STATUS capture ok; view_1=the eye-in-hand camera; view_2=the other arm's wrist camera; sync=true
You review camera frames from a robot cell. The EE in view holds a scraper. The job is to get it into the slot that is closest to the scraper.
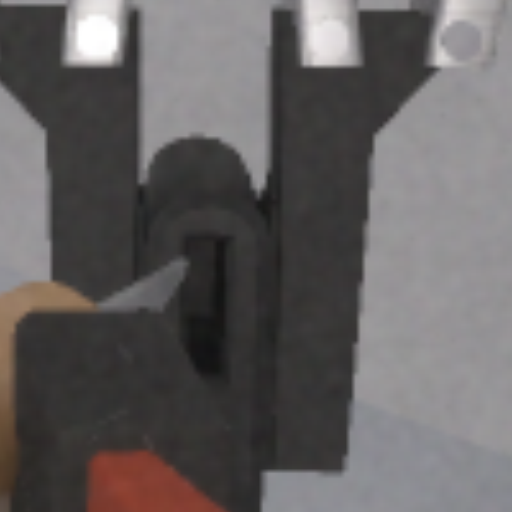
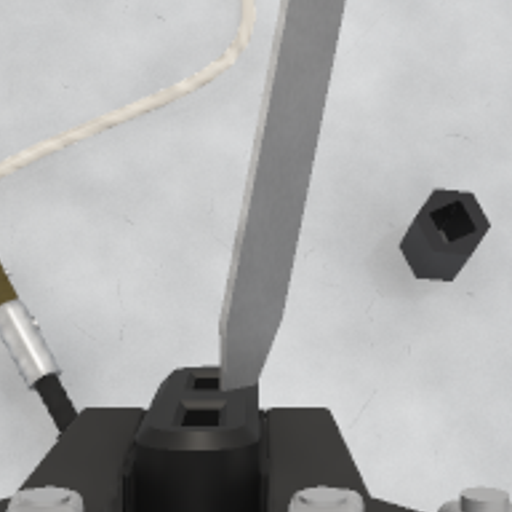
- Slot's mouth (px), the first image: (206, 310)

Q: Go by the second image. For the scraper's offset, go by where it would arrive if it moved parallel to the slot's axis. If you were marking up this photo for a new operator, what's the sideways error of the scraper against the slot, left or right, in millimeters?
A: Right, 4.4 mm

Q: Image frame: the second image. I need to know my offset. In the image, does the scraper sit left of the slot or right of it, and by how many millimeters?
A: Right of it, 4.4 mm
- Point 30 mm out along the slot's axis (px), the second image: (200, 153)

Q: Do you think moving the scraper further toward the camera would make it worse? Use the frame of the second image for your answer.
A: Yes

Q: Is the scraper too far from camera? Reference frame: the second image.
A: No

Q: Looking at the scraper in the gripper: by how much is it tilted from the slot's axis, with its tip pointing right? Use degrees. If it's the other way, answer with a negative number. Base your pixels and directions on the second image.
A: -11

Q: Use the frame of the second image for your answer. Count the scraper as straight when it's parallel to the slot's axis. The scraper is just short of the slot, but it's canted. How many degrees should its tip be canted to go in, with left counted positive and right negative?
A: -11°

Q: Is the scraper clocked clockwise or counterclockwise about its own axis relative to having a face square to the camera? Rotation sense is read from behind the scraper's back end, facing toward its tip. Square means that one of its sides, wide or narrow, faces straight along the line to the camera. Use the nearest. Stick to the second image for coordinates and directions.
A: Clockwise
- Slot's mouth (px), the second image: (200, 412)
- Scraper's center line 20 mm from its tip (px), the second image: (272, 216)
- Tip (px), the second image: (238, 387)
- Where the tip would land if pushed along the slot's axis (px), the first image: (166, 292)

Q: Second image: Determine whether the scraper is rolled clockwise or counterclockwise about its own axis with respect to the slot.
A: Clockwise
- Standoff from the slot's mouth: 3.3 mm

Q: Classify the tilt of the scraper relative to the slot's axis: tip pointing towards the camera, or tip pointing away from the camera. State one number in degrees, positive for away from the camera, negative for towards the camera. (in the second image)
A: 5

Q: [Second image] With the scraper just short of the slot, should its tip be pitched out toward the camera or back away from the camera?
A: Out toward the camera
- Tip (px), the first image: (167, 298)
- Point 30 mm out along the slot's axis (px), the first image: (215, 372)
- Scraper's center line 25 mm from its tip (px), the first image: (123, 327)
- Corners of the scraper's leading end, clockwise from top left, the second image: (220, 389), (253, 383), (256, 384), (223, 391)
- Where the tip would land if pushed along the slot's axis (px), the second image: (238, 415)

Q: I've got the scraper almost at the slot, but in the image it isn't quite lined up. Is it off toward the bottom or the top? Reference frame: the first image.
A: top
